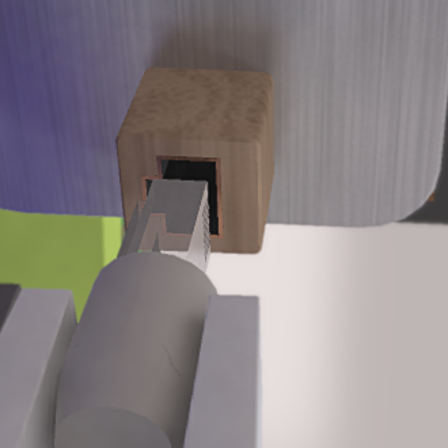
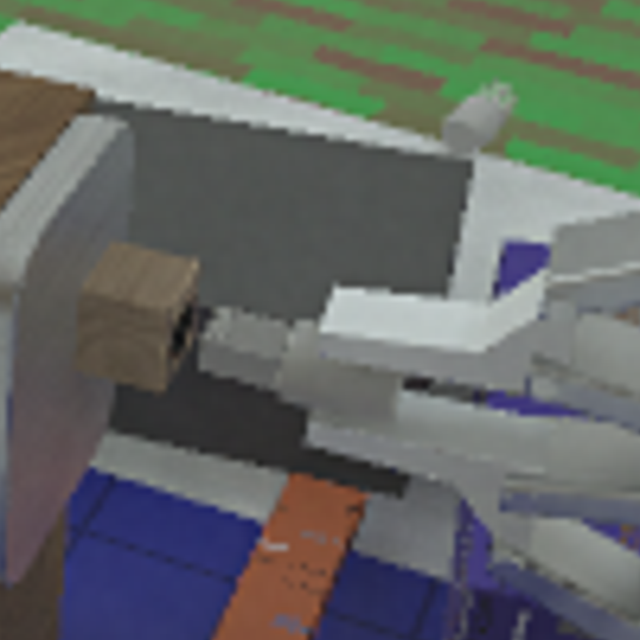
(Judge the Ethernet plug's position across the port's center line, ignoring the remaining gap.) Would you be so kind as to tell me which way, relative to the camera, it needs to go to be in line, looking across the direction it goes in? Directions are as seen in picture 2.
Away from the camera
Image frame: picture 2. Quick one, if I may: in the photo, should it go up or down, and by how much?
Up, 0.6 mm
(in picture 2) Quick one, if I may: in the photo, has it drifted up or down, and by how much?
Down, 0.6 mm
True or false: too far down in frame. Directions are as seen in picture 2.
True
